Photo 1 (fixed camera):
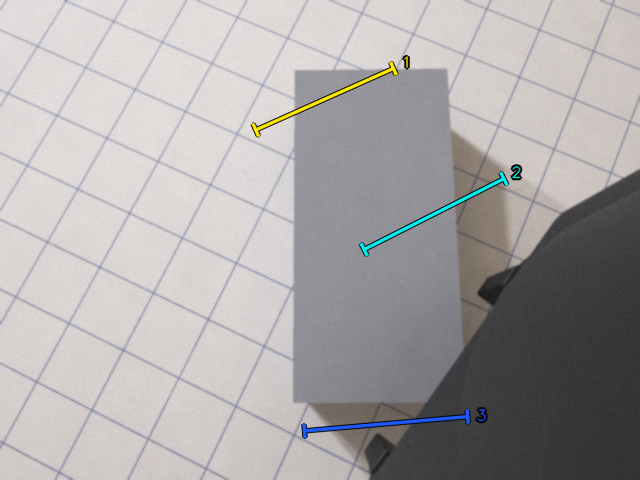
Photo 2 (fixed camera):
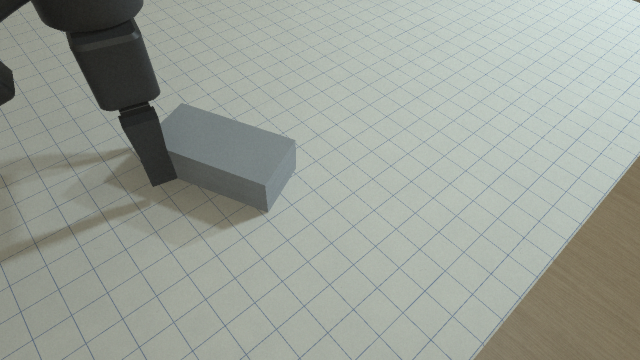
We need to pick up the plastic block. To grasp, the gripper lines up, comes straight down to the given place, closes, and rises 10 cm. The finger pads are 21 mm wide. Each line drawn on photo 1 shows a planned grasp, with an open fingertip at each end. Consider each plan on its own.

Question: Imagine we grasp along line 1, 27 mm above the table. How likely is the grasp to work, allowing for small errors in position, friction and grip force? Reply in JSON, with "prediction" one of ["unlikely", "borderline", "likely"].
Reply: {"prediction": "unlikely"}

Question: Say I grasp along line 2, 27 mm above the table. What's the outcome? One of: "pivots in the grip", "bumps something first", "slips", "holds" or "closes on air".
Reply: bumps something first
